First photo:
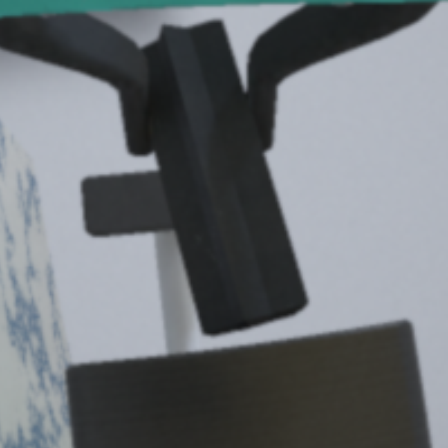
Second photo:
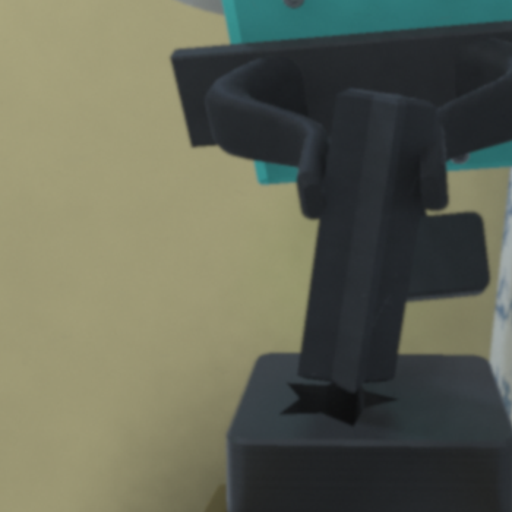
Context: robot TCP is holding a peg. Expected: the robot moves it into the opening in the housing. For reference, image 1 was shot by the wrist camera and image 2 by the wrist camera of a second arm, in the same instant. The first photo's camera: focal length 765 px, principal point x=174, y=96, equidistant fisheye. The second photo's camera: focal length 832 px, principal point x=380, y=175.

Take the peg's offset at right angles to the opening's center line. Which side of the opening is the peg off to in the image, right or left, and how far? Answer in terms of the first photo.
Left, 1.0 mm
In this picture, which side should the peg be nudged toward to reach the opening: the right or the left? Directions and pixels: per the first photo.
It should be nudged toward the right.
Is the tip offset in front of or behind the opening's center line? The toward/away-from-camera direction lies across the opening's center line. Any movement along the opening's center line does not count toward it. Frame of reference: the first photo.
In front
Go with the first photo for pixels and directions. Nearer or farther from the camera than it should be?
nearer
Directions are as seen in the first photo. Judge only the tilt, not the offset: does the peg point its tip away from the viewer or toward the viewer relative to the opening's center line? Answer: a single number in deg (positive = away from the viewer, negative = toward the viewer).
1.4
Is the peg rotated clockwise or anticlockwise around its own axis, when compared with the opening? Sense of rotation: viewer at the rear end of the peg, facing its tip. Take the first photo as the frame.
Clockwise
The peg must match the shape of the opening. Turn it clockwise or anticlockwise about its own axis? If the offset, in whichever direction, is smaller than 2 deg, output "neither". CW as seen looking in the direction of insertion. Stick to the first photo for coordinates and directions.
Anticlockwise
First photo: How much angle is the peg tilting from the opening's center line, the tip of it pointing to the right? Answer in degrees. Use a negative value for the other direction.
7.5
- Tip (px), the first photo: x=260, y=324
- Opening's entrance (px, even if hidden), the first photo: x=270, y=347
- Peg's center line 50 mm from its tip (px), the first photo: x=184, y=55
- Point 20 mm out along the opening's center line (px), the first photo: x=253, y=232
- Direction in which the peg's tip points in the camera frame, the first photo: [0.25, 0.90, -0.35]
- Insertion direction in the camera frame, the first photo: [0.12, 0.92, -0.37]
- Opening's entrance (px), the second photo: x=335, y=398
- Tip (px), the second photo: x=342, y=375
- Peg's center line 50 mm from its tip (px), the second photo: x=381, y=113
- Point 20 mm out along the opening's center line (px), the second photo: x=335, y=295
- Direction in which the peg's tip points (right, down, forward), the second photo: [-0.15, 0.98, 0.15]
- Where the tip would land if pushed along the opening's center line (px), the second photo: x=342, y=395
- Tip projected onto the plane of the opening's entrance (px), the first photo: x=264, y=347
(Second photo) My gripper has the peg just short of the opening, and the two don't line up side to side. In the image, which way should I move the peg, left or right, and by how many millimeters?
Left, 1.3 mm
